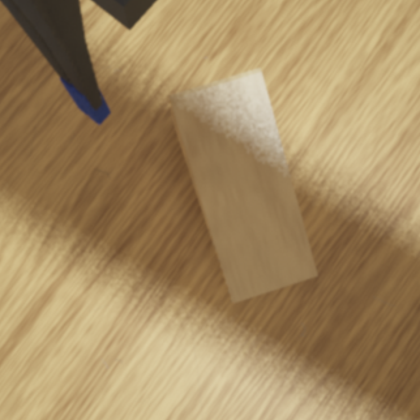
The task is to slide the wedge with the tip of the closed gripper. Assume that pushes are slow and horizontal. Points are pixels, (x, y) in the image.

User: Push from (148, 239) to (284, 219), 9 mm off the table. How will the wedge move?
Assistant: It slides, and turns counterclockwise by about 40° (seen from above).
